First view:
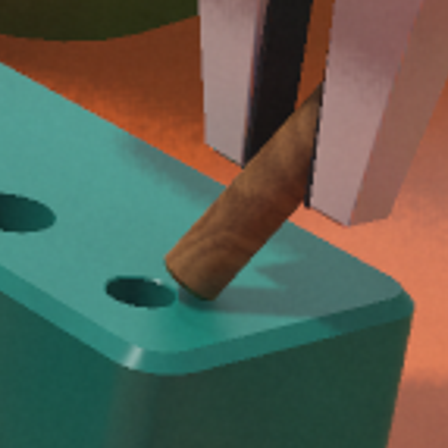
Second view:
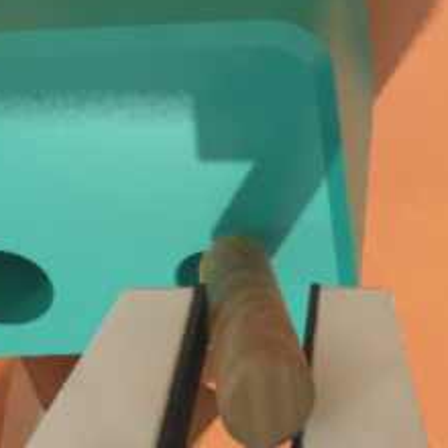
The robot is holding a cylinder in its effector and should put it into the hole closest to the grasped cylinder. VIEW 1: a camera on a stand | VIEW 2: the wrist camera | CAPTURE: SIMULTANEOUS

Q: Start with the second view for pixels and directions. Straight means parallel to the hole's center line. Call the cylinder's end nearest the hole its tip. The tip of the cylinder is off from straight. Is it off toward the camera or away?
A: away

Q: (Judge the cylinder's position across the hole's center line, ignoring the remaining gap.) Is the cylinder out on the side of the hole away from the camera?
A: No

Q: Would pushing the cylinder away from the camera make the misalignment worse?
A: No

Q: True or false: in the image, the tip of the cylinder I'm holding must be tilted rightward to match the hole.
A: True

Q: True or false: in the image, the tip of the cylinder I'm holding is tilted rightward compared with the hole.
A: False

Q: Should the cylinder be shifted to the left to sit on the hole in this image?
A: Yes
